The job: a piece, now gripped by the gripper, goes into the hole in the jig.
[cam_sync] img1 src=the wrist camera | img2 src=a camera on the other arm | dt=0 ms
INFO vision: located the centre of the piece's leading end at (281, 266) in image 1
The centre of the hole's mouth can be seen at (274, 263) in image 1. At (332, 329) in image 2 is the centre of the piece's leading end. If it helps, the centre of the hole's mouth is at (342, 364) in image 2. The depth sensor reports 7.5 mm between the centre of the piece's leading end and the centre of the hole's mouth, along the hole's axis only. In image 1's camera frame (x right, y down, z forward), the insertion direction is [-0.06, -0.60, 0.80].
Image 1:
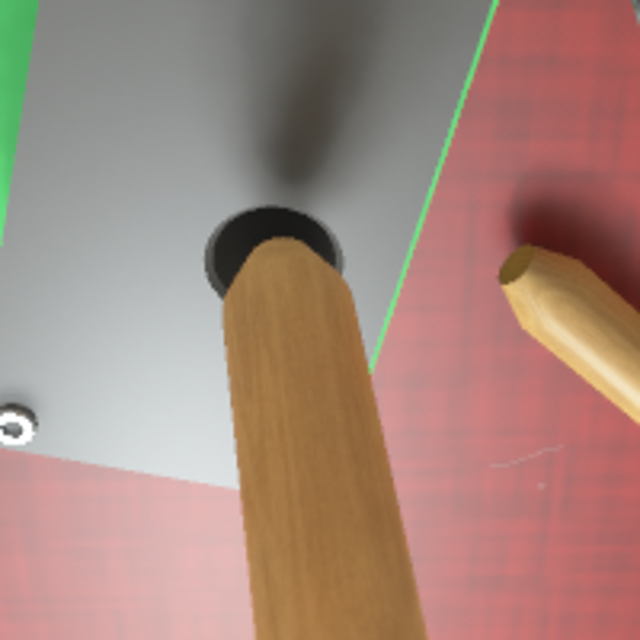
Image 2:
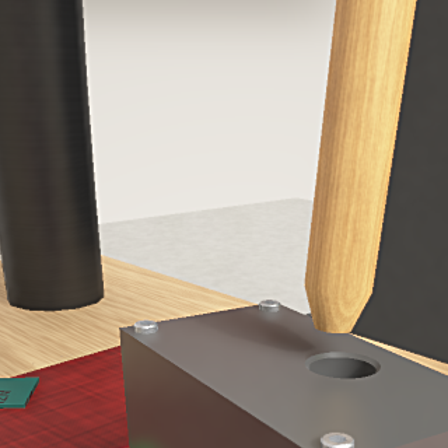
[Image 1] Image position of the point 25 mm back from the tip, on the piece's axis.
(301, 390)
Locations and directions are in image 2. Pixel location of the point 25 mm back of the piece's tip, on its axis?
(347, 219)
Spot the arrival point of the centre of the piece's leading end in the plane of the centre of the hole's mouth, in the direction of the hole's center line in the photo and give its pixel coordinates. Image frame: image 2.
(330, 358)
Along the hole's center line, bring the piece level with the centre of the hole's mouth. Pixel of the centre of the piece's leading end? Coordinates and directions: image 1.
(282, 233)
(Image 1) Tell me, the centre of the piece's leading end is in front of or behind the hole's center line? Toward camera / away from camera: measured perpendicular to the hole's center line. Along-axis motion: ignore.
in front
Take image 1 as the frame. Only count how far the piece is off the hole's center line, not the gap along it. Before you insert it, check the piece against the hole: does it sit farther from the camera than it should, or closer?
Closer
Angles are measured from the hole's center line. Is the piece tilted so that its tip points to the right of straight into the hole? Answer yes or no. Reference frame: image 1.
no
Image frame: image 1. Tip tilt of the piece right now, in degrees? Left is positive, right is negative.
+7°
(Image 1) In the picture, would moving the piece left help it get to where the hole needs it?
Yes
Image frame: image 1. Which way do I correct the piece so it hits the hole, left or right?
left
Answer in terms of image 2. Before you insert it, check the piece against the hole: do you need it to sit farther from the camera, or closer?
Closer
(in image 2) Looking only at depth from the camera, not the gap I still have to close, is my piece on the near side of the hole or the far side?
It's on the far side.
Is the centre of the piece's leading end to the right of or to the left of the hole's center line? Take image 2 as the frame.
left
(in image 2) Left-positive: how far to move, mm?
-3.0 mm
